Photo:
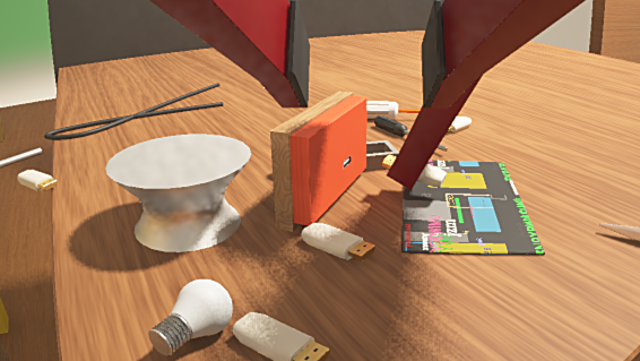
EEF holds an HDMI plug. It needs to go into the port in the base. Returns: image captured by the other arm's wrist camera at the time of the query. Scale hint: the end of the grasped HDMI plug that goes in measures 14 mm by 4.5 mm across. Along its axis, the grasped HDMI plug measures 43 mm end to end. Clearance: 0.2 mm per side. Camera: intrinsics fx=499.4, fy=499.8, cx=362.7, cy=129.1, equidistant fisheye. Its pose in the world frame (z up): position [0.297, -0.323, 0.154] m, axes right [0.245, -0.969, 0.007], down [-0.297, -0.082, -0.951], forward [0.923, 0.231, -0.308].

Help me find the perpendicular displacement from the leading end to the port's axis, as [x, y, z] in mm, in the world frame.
[-11.7, 1.1, -0.6]
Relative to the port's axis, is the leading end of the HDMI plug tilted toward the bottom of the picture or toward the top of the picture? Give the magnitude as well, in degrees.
12° up
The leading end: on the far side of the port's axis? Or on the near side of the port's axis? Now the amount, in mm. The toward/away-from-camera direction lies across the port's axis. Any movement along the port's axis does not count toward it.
Hard to tell from this view: somewhere between 6 mm to the far side and 16 mm to the far side. A closer look or another angle would help.
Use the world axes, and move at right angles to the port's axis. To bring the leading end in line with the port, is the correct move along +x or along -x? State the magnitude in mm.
12 mm -x
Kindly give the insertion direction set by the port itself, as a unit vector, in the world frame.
[0.10, 1.00, 0.00]
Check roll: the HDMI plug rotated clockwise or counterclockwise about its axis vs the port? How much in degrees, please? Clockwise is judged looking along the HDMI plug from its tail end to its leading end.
0°
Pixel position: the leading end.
(385, 159)
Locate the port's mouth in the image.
(347, 161)
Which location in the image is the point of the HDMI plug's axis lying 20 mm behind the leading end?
(412, 169)
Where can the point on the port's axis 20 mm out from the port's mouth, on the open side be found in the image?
(374, 165)
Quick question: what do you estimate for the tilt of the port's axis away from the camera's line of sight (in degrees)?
70
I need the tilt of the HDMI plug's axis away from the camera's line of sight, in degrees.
77
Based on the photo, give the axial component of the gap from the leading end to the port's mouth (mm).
24
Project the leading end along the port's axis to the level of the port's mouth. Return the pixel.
(353, 155)
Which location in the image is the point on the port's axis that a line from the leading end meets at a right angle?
(380, 166)
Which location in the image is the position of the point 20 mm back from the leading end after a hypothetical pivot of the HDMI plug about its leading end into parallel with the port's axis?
(413, 163)
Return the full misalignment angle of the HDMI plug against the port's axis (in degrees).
12
